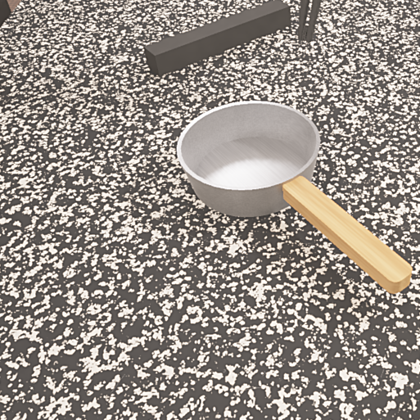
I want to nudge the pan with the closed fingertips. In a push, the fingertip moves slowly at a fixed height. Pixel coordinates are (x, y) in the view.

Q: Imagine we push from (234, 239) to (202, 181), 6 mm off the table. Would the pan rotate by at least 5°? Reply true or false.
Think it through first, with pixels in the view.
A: In the view, it goes mostly up.
The center of mass is at (258, 168). Projected to the push's height, it's at (259, 176).
The push's line passes left of the center of mass.
Pushing up, left of the center of mass, turns it clockwise.
Answer: true
